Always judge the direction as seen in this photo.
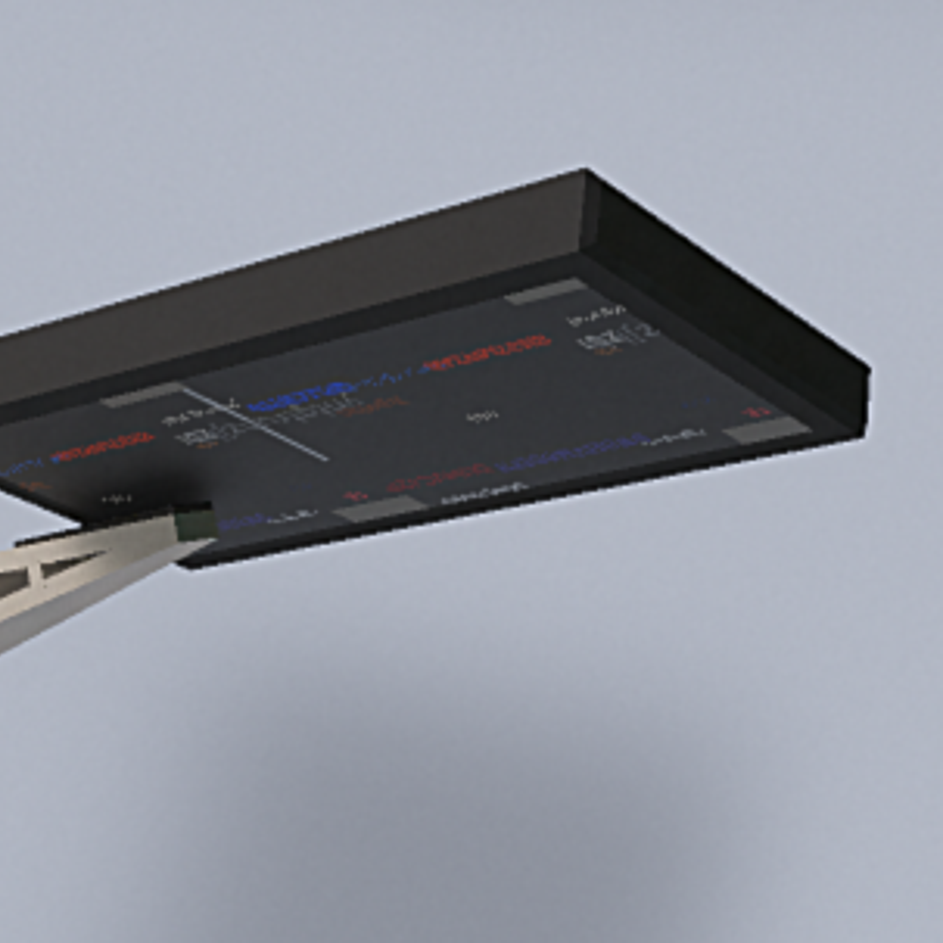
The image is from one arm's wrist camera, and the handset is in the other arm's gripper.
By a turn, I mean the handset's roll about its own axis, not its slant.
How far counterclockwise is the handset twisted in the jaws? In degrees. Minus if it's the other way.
-24
